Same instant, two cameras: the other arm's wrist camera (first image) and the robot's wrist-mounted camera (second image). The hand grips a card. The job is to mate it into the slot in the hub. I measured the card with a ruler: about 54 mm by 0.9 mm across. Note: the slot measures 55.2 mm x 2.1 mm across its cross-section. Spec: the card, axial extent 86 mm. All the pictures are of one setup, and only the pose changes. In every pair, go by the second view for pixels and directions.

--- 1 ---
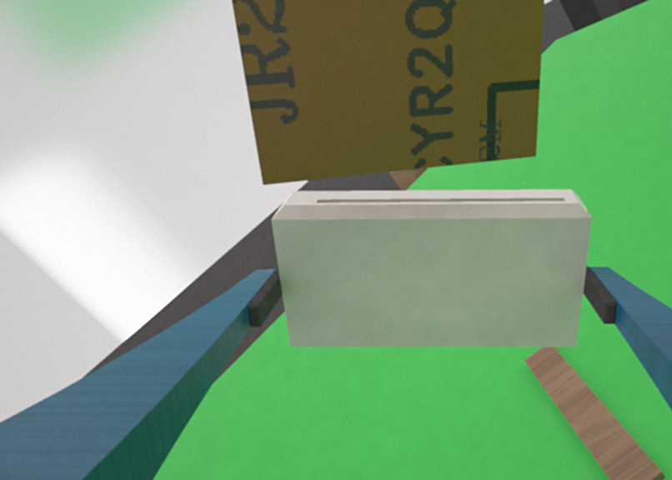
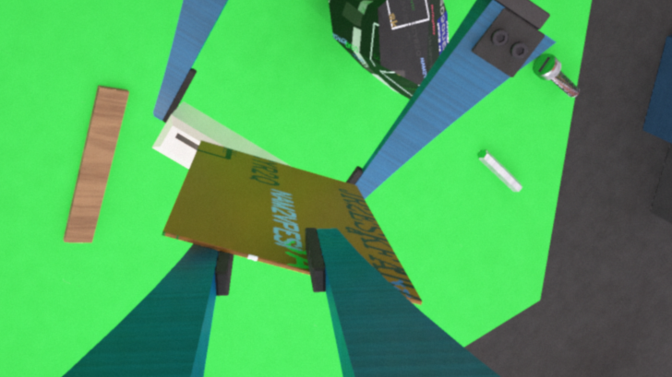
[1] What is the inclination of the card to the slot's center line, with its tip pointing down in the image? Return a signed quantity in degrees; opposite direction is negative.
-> 0

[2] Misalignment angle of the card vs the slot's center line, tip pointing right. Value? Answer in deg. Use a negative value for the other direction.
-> -1

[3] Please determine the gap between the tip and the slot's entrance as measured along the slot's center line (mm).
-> 11 mm

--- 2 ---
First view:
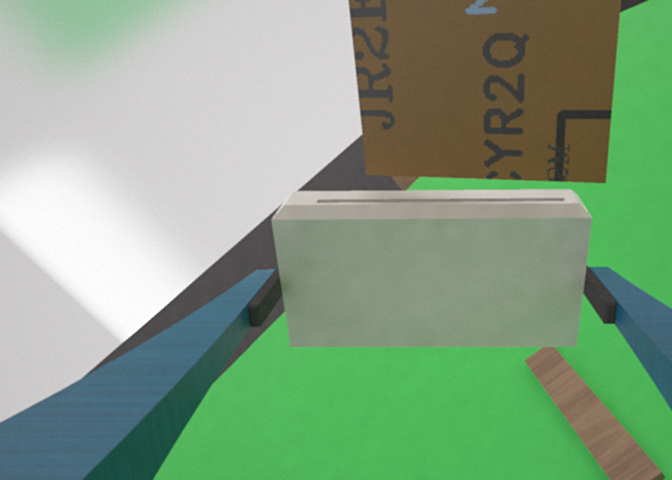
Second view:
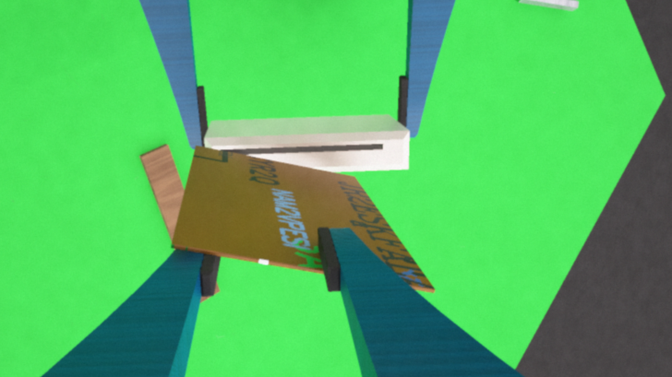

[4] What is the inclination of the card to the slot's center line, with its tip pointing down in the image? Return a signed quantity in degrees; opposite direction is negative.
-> -1

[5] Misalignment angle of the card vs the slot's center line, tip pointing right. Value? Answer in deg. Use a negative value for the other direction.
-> -2

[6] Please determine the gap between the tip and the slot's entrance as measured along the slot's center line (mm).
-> 4 mm
